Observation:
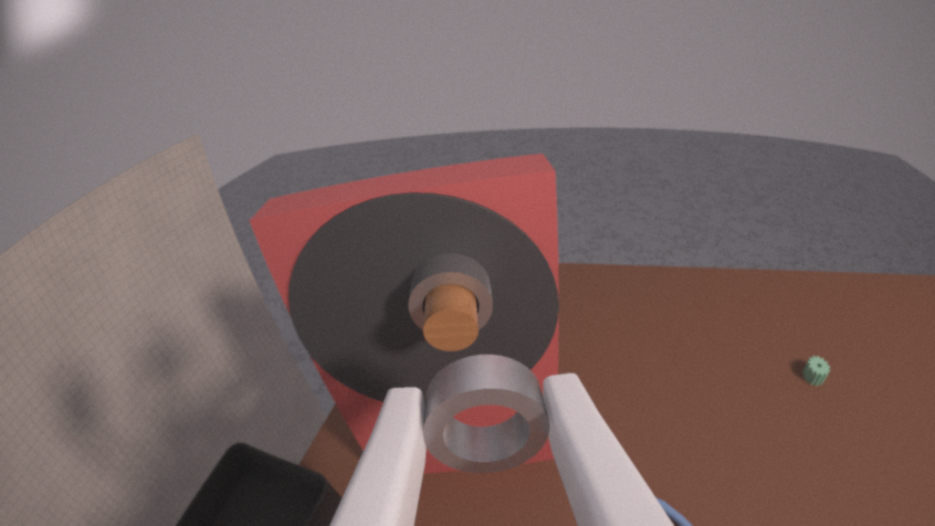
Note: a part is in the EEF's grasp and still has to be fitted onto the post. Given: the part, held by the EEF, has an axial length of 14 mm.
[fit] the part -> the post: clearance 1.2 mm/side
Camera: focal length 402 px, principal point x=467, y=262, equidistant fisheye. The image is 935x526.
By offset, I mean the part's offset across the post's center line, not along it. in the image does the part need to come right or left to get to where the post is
left

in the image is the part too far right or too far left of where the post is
too far right

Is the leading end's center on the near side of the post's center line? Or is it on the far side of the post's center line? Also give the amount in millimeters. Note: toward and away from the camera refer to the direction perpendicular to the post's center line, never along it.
near side, 5.6 mm

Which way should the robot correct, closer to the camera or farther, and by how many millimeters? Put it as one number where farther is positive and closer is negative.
+5.6 mm

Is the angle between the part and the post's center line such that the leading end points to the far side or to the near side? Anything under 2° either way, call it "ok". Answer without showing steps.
far side

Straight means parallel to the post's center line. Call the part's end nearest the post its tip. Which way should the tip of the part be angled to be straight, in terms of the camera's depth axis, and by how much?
Toward the camera, 9.0°

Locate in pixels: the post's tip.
x=450, y=331

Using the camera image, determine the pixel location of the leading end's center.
x=483, y=400

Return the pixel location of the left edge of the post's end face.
x=423, y=332

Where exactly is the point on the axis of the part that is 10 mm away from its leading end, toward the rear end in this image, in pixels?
x=485, y=424

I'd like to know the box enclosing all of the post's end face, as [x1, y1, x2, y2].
[423, 310, 478, 351]

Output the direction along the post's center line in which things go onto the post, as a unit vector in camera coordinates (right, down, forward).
[-0.04, -0.53, 0.85]

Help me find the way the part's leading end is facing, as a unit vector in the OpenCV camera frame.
[-0.02, -0.39, 0.92]

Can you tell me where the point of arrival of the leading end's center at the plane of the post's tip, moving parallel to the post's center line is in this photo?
x=476, y=318
